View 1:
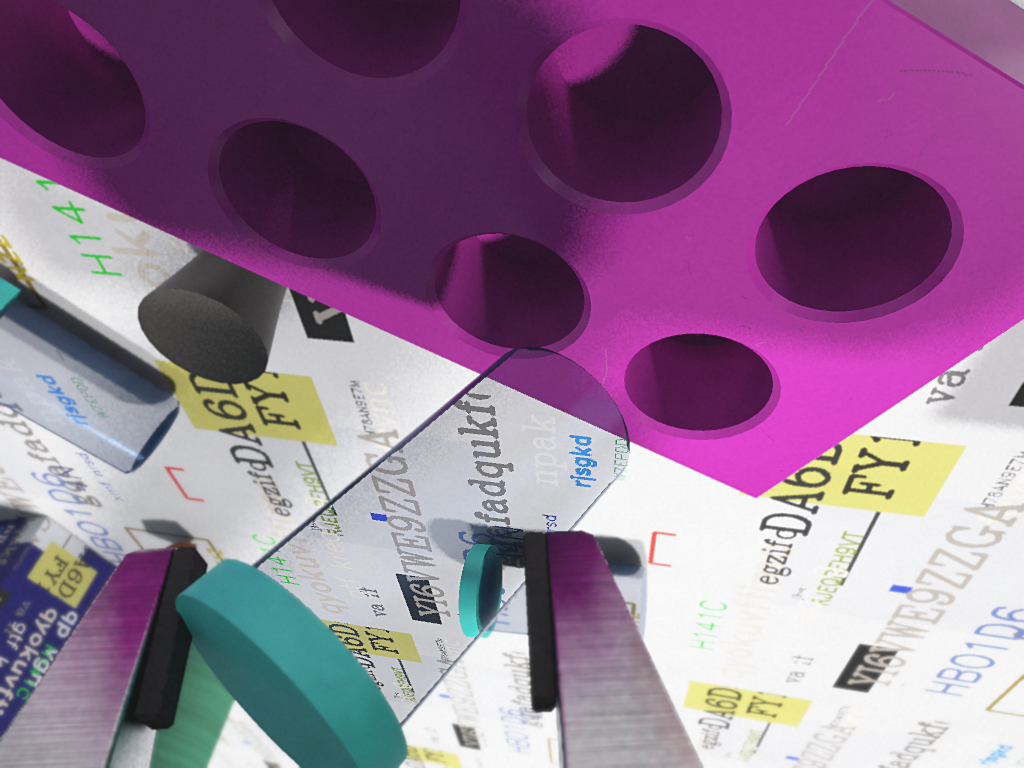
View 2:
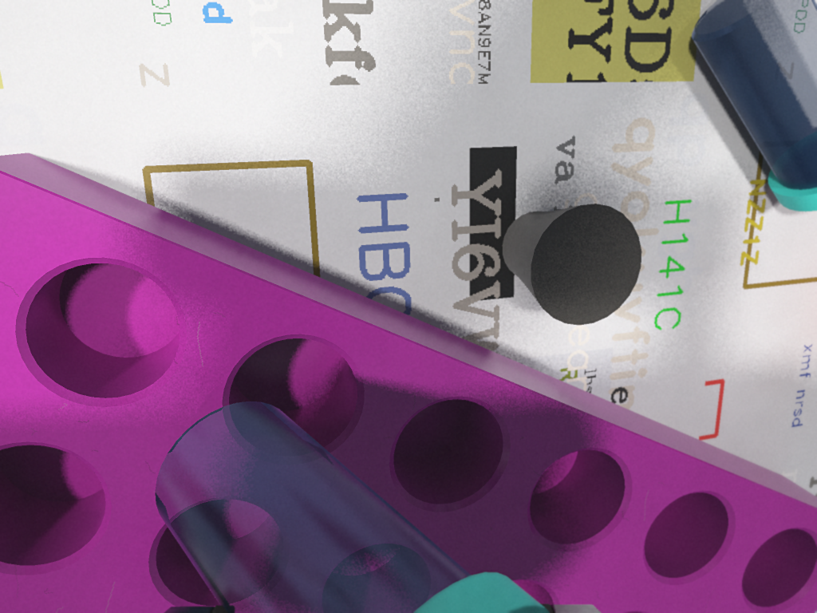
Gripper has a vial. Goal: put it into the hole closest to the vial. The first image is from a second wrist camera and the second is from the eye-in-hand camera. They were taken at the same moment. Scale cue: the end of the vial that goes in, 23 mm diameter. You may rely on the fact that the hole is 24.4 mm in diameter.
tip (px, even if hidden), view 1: [561, 414]
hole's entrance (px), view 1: [507, 300]
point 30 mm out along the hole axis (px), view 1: [462, 451]
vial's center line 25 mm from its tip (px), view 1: [442, 531]
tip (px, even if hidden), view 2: [228, 467]
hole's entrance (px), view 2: [295, 401]
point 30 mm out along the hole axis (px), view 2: [313, 483]
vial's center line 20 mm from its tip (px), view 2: [296, 543]
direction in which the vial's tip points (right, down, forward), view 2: [-0.65, -0.32, 0.69]
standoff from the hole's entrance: 22 mm
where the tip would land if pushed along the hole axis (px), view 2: [229, 408]
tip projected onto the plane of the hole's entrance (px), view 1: [582, 307]
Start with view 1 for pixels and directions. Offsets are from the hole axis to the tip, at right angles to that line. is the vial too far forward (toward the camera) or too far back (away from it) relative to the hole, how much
too far forward, 2 mm
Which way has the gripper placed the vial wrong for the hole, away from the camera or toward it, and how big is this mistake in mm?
Toward the camera, 2 mm.
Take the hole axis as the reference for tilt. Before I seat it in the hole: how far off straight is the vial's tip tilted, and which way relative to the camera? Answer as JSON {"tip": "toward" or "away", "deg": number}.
{"tip": "away", "deg": 3}
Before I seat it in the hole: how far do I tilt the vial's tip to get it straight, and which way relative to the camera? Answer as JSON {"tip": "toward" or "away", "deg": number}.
{"tip": "toward", "deg": 3}
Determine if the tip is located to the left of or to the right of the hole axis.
right
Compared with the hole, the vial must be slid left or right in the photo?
Left
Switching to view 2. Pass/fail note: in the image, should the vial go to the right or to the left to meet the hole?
To the right
